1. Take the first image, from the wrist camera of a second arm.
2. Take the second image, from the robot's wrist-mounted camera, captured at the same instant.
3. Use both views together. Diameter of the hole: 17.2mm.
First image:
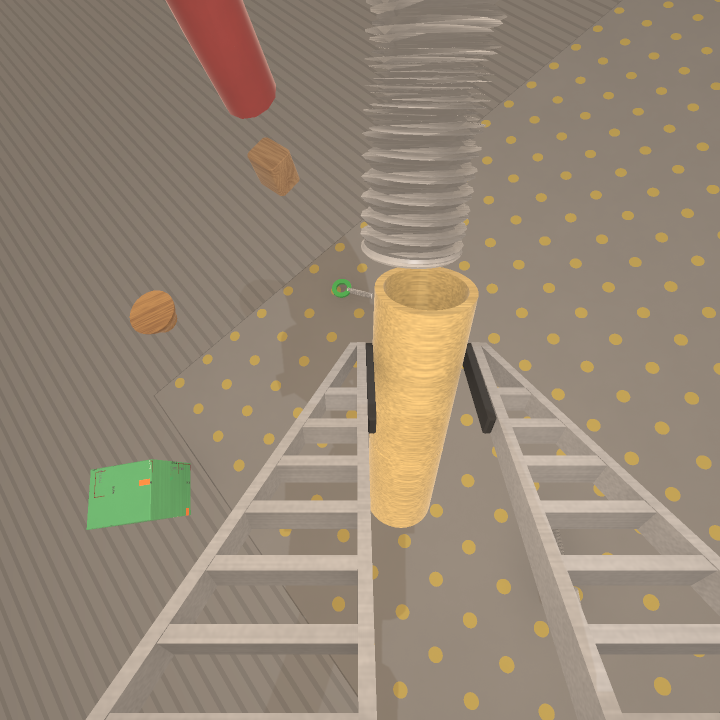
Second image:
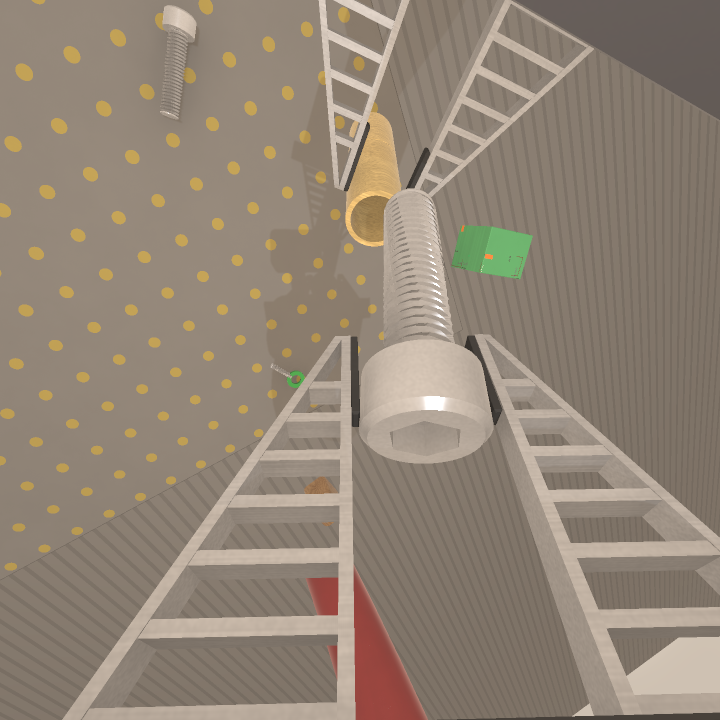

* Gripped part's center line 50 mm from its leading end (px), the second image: (417,333)
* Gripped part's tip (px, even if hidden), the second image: (409,212)
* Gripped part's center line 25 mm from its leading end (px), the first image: (432,39)
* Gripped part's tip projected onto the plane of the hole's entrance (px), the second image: (406,192)
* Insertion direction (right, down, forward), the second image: [0.01, -0.76, 0.65]
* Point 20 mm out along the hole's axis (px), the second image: (376,252)

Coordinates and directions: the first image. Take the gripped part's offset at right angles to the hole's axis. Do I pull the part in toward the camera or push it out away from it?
Push it out away from the camera, 13.4 mm.

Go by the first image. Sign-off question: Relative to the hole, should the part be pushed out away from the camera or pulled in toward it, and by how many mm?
Out away from the camera, 13.4 mm
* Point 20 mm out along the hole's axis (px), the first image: (439,181)
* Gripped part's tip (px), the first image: (410,250)
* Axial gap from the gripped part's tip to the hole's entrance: 1.33 cm
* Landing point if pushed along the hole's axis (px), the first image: (403,322)
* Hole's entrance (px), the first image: (425,287)
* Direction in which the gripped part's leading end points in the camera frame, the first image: [-0.02, 0.81, 0.59]
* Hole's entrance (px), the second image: (375,220)

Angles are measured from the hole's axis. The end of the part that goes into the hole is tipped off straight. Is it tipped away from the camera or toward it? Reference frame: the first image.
toward

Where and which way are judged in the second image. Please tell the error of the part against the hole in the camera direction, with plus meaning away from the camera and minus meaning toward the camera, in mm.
-8.0 mm

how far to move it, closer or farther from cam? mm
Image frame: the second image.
farther, 8.0 mm
